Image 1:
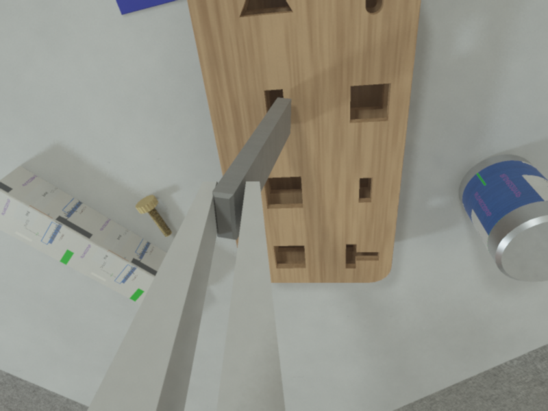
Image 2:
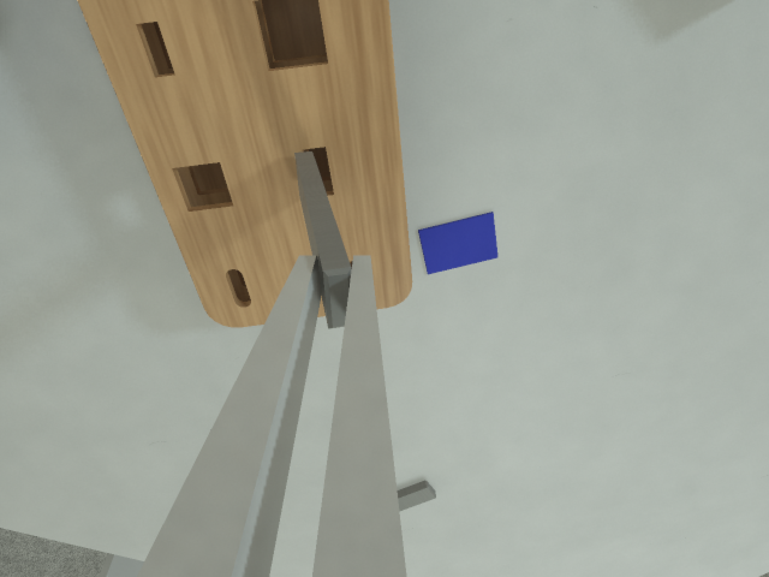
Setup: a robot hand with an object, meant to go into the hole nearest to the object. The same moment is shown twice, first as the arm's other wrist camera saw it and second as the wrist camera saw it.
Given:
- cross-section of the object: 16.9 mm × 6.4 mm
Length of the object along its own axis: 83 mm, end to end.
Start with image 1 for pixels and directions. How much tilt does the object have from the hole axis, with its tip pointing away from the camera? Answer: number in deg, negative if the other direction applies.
-2
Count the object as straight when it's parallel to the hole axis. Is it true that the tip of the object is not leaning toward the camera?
No
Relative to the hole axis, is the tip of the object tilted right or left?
right
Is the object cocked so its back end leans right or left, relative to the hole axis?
left
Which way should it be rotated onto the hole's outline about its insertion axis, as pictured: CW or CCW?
CCW
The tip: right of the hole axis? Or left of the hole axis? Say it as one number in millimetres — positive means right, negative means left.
5
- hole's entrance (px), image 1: [275, 109]
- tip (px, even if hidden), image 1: [284, 115]
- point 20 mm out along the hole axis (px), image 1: [271, 126]
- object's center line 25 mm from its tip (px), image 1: [271, 136]
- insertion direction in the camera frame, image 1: [0.09, -0.57, 0.82]
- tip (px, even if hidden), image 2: [305, 173]
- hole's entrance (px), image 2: [318, 173]
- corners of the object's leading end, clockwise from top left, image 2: [297, 154], [309, 153], [313, 191], [301, 192]
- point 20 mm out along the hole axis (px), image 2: [316, 194]
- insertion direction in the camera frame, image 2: [-0.09, -0.57, 0.82]
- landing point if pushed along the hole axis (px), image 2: [305, 170]
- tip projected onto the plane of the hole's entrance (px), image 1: [285, 112]
